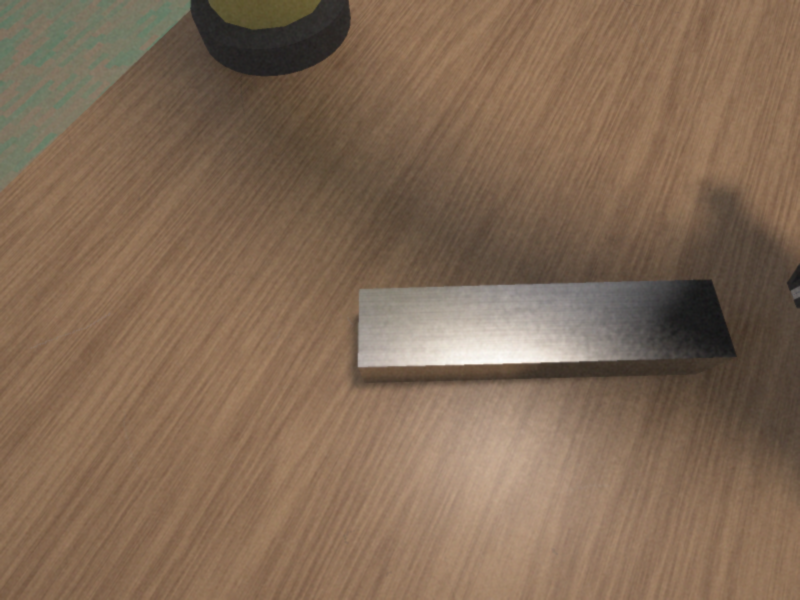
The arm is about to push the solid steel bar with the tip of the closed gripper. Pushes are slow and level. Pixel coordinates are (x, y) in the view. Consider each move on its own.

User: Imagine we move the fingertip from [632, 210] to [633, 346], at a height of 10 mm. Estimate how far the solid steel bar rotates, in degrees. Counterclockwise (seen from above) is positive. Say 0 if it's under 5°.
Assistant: -24

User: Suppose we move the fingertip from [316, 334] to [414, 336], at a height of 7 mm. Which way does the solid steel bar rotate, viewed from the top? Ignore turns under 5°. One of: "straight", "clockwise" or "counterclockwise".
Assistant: straight

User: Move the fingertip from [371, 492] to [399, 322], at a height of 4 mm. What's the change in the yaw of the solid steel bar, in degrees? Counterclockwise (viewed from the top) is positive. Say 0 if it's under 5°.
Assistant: -26

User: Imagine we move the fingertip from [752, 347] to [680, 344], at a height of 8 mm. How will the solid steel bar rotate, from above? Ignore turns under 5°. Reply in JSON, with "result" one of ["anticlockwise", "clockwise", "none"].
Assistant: {"result": "none"}

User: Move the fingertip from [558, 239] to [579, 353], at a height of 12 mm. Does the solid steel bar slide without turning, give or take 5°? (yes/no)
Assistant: no

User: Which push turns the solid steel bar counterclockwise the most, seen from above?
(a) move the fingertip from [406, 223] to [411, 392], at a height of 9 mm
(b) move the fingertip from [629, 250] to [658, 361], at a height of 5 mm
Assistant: (a)

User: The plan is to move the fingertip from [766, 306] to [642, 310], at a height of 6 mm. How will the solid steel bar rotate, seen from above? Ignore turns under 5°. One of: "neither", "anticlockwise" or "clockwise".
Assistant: neither

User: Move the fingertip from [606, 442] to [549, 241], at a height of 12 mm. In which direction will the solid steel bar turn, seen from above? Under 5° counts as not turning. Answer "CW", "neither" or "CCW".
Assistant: CCW

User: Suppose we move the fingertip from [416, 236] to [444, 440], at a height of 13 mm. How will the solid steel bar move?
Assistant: It slides, and turns counterclockwise by about 45° (seen from above).

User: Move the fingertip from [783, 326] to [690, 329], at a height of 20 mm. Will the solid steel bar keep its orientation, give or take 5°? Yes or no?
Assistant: Yes

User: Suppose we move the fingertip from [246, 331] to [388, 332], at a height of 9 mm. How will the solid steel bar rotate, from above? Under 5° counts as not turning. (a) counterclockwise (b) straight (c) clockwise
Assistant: b

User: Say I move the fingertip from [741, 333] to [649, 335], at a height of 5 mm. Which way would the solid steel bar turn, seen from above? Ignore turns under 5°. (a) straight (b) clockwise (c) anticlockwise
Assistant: a
